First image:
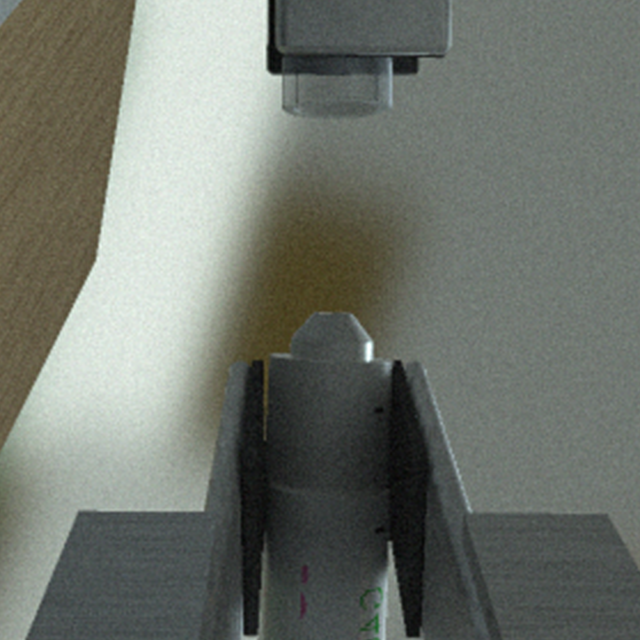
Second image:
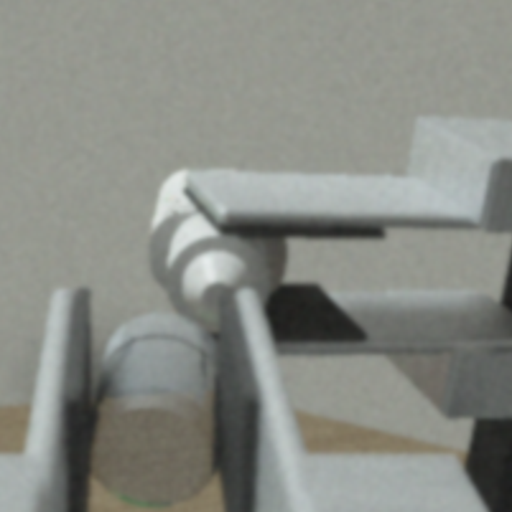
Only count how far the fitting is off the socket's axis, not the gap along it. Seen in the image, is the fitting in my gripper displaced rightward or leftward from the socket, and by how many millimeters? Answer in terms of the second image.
Rightward, 7.2 mm
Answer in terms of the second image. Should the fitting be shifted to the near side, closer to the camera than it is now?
Yes
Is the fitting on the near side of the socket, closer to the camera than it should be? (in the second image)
No
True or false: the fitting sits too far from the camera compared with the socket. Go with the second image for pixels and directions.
True
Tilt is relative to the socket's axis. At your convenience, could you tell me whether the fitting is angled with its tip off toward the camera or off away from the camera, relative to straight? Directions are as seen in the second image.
Toward
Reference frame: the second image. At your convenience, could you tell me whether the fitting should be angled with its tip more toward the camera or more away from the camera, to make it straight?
Away
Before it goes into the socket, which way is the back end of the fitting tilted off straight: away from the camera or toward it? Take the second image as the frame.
The back end is tilted 3° away from the camera.
